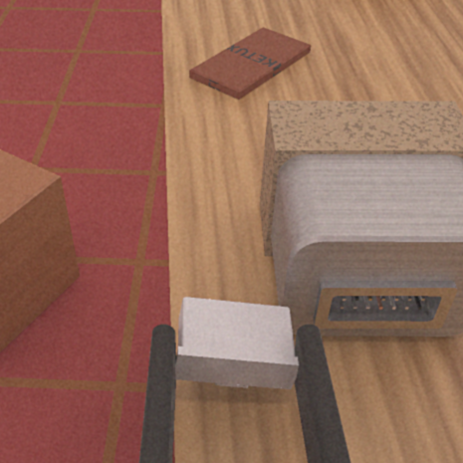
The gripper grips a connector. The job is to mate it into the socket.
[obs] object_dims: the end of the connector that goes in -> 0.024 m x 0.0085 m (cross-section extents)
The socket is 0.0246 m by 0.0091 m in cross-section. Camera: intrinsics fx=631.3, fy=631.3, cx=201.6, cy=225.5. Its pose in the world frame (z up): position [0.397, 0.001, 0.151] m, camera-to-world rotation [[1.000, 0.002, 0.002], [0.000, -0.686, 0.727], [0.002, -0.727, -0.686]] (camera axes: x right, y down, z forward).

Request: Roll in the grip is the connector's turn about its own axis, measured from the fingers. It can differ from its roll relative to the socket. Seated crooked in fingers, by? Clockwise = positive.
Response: +9°

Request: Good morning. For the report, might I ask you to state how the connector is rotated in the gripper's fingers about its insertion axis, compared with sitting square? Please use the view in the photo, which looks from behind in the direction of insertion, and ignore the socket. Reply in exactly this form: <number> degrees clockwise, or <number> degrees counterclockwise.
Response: 9 degrees clockwise

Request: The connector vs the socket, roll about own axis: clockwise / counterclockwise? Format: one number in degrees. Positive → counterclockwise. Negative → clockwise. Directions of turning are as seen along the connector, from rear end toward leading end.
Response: -9

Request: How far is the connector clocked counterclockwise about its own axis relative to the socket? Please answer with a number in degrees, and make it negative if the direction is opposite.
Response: -9

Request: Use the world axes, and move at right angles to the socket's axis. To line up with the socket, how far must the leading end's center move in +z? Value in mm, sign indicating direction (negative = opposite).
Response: -0.5

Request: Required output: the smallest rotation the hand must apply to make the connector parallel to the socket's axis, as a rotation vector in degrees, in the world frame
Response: [0, 0, 0]

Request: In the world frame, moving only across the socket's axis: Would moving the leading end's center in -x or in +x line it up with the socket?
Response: +x

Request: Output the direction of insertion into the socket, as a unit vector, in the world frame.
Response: [0.00, 1.00, 0.00]

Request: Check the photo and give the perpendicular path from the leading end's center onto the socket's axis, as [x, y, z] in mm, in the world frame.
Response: [34.3, 0.0, -0.5]

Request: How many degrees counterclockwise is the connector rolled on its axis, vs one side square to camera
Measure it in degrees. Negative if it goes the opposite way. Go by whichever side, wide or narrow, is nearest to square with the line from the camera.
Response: -12

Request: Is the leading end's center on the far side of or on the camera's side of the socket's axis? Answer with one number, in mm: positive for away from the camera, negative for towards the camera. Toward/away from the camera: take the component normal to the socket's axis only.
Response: -7.8

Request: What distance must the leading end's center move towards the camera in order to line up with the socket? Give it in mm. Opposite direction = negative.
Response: -7.8
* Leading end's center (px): (233, 313)
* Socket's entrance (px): (383, 308)
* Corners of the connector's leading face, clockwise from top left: (183, 295), (290, 306), (281, 329), (178, 319)
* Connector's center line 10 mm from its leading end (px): (235, 350)
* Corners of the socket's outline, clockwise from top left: (332, 295), (442, 295), (432, 321), (327, 321)
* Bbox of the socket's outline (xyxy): [327, 295, 442, 321]
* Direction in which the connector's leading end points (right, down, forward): [0.00, -0.69, 0.73]
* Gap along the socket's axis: 1.7 mm
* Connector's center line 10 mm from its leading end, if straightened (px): (235, 350)
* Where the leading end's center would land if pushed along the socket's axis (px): (233, 307)
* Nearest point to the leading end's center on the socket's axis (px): (385, 314)
